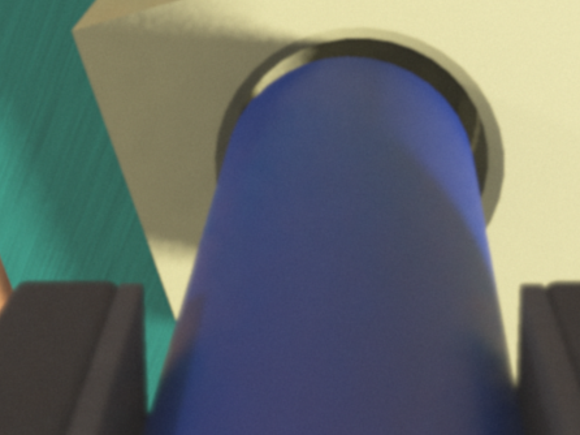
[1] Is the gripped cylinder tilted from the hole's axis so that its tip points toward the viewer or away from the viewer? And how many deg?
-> 0.6 degrees toward
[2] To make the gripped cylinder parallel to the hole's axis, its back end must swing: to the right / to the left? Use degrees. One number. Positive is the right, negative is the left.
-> 0.4
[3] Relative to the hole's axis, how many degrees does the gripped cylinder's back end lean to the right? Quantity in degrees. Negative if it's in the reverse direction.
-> -0.4
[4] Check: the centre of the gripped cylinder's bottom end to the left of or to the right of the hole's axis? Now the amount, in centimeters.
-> 0.12 cm left
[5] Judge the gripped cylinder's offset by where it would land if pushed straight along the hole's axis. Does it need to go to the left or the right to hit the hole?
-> right
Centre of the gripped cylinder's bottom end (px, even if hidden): [349, 168]
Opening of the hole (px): [359, 166]
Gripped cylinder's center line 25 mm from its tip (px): [344, 262]
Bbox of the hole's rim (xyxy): [230, 42, 488, 284]
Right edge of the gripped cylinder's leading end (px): [456, 171]
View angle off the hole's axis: 22.9 degrees
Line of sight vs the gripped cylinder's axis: 23.6 degrees
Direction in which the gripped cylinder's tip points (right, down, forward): [0.03, -0.25, 0.97]
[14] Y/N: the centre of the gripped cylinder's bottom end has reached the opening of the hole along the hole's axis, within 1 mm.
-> Yes
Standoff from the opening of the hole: 0.03 cm
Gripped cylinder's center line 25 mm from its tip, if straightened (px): [346, 260]
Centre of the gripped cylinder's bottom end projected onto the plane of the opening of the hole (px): [349, 167]
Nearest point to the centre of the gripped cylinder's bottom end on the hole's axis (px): [359, 167]
